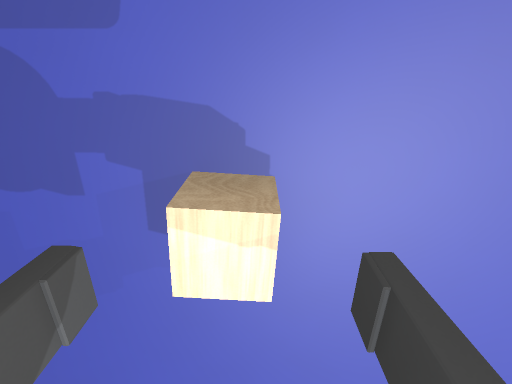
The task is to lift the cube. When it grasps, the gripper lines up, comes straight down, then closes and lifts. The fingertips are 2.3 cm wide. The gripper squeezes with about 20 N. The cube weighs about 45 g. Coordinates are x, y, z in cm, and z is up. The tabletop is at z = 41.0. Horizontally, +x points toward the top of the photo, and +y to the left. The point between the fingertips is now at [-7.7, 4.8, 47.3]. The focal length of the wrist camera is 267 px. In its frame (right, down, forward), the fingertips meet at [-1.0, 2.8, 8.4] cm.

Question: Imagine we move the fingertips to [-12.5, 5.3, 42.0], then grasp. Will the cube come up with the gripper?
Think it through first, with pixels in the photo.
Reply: Open fingertips: [157, 283] and [304, 286]
Their height above the table: 1.0 cm
Way in: clear.
Between the pads: nothing. They close 0.8 cm to the side of it.
Answer: No

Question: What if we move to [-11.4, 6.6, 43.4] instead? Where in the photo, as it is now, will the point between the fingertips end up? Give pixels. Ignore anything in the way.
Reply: [200, 285]

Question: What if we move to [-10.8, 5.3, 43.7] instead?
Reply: [224, 281]

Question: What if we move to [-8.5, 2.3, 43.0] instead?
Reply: [288, 233]

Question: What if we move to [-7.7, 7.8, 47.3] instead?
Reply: [128, 278]

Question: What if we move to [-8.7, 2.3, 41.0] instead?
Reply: [285, 217]
